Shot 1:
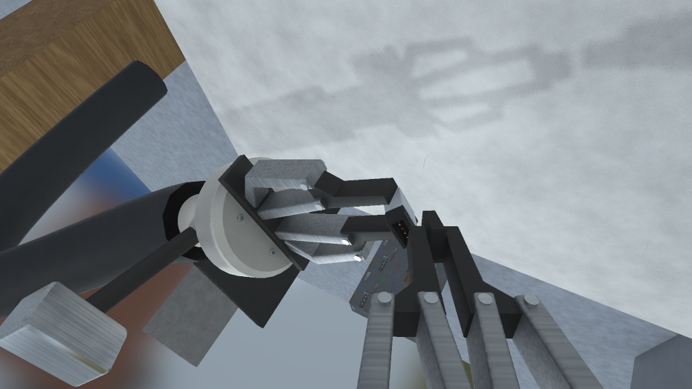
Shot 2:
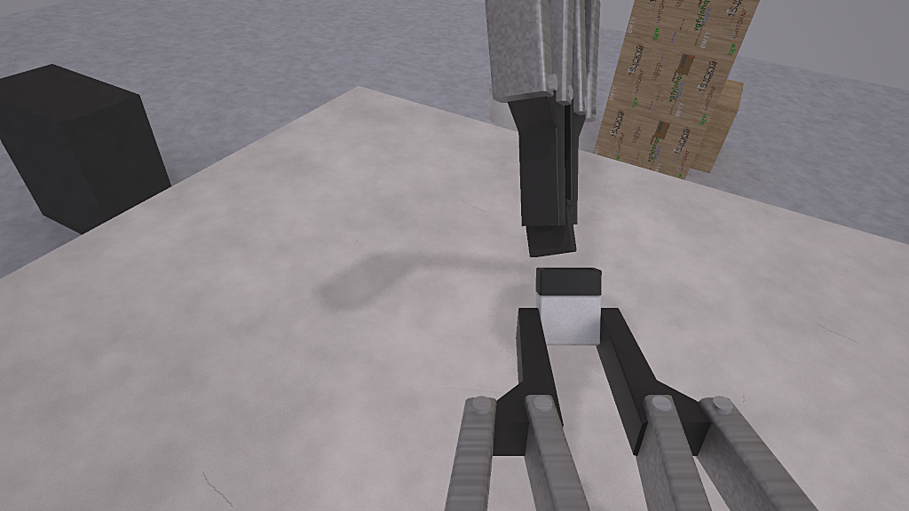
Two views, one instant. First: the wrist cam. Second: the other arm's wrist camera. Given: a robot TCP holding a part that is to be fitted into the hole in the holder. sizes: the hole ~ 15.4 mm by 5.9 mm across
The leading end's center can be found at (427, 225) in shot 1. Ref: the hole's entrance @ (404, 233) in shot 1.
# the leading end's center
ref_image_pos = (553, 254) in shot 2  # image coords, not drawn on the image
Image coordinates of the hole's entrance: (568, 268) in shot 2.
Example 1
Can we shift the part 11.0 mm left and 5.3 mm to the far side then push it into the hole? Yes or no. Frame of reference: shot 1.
No. Swing the part's back end 6° left and 9° to the far side, pivoting on its leading end. Turn it 30° counterclockwise, as seen from its back end. Then make that move, and push it straight in.
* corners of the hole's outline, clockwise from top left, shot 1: (391, 224), (402, 219), (416, 241), (405, 246)
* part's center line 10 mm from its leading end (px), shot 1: (432, 236)
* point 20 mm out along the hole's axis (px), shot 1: (409, 264)
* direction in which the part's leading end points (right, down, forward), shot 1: [-0.06, -0.43, 0.90]
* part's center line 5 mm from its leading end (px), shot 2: (551, 240)
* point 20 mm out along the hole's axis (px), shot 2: (569, 205)
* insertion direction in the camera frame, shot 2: [0.00, 1.00, 0.07]
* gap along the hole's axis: 3.6 mm
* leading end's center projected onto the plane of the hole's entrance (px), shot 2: (553, 265)
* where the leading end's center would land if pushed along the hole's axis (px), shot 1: (425, 219)
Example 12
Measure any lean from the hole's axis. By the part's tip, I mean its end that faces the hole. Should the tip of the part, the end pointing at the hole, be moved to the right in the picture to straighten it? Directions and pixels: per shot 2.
No
